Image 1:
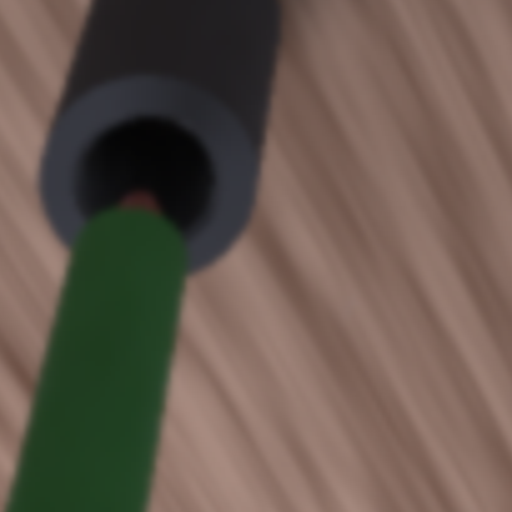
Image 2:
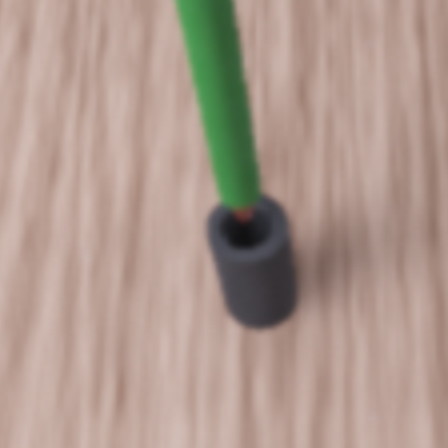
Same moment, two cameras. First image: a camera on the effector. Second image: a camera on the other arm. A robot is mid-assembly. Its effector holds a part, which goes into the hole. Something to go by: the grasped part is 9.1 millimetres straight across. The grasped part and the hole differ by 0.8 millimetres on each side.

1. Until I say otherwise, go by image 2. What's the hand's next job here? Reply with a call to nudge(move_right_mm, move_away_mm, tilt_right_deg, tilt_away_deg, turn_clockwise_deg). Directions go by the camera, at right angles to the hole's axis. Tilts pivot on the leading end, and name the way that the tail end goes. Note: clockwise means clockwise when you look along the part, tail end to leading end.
nudge(0.1, -0.1, -1, 0, 0)
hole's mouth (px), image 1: [146, 183]
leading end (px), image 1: [143, 192]
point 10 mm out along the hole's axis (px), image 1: [133, 242]
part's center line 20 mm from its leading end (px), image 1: [117, 316]
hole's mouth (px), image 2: [247, 226]
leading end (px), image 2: [245, 222]
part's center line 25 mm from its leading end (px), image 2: [232, 148]
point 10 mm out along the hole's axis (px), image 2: [241, 198]
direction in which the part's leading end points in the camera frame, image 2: [0.02, 0.41, 0.91]
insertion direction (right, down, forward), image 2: [0.03, 0.42, 0.91]
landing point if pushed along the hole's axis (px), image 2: [246, 226]
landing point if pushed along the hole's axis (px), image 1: [145, 183]
